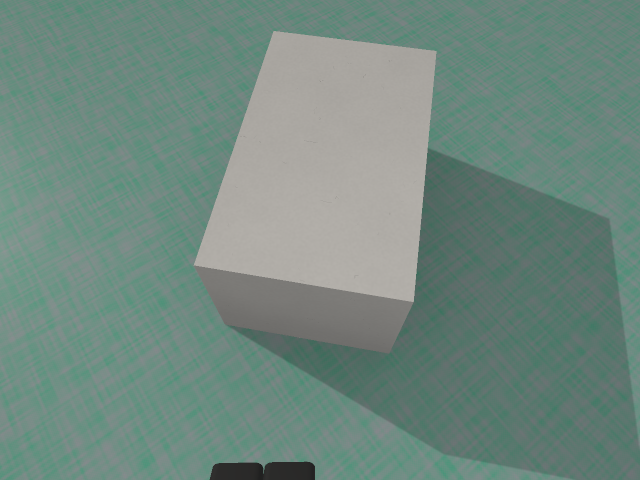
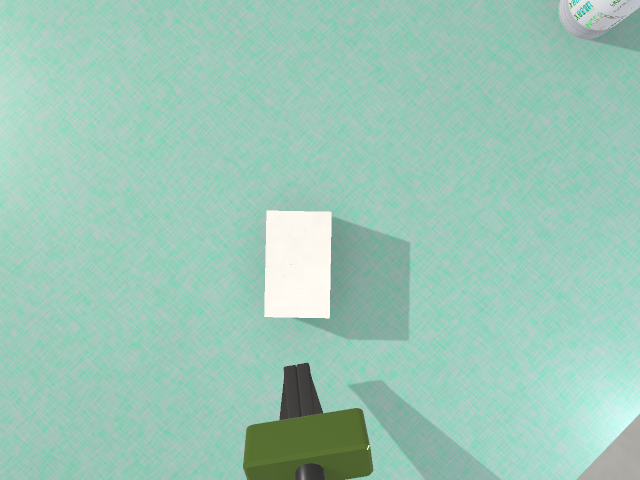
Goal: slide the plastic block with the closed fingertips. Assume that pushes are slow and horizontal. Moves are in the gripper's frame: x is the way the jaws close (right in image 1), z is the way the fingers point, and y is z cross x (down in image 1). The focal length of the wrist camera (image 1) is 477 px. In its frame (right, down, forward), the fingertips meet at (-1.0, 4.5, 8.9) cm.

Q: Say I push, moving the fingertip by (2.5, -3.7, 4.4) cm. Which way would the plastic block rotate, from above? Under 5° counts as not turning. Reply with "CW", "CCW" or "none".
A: CCW

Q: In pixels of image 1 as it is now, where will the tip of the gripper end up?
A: (378, 217)

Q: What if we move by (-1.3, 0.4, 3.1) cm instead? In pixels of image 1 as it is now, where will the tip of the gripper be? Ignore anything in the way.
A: (225, 388)
